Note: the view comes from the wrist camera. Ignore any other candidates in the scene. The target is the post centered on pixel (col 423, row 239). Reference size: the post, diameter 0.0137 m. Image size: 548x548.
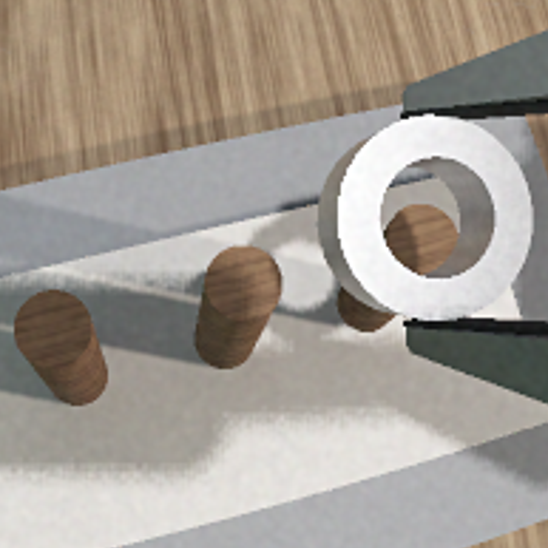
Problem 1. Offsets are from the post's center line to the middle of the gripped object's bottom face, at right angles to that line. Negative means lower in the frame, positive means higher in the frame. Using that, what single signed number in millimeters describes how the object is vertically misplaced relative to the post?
-10.9 mm
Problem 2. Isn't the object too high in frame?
No
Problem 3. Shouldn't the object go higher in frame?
Yes
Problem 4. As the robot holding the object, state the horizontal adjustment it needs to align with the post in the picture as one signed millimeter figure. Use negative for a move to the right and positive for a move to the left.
-14.0 mm
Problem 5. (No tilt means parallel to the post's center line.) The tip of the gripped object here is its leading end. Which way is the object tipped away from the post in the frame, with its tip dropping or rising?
rising
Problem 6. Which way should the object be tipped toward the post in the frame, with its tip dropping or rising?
dropping
